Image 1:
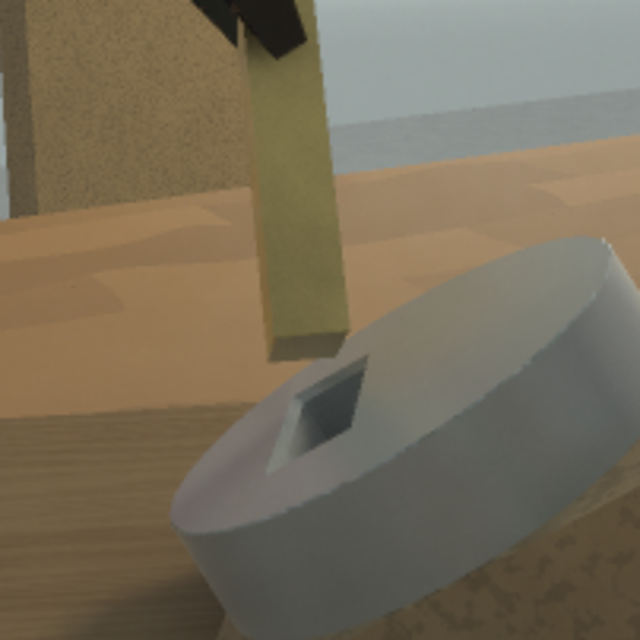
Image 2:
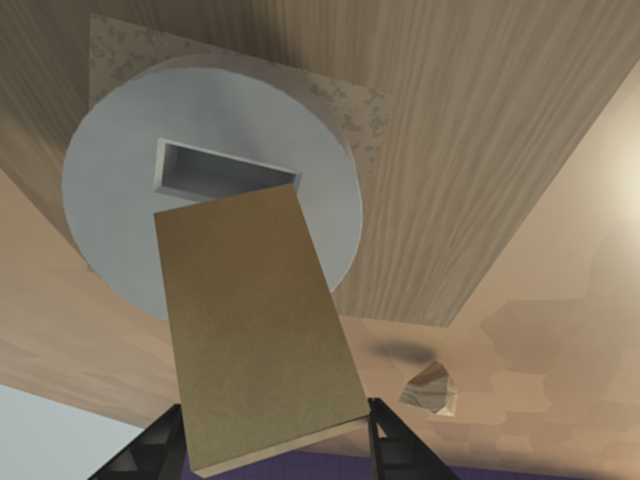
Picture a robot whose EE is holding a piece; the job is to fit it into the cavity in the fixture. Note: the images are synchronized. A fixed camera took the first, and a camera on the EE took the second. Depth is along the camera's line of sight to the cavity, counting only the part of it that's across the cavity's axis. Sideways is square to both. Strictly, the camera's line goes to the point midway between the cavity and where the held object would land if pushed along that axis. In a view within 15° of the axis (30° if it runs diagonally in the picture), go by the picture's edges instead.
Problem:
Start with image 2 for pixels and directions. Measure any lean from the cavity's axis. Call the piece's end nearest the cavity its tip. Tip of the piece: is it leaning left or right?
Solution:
Left.

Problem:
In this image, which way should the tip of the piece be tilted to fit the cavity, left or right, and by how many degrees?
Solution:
Right, 27 degrees

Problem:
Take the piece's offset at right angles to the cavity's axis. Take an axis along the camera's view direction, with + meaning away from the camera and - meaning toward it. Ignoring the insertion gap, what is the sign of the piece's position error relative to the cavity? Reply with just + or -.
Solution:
+

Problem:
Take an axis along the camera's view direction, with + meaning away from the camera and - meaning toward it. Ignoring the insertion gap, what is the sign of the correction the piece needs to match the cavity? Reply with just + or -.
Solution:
-

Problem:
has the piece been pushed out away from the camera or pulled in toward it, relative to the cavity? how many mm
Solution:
pushed out away from the camera, 3.7 mm

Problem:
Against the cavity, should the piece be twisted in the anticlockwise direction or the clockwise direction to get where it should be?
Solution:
clockwise

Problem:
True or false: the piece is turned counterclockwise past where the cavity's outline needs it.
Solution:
True

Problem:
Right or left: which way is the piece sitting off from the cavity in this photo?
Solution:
right

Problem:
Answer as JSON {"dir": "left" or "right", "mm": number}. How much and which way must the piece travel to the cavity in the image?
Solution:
{"dir": "left", "mm": 3.6}

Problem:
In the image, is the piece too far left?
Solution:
No

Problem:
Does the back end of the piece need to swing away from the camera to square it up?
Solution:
No
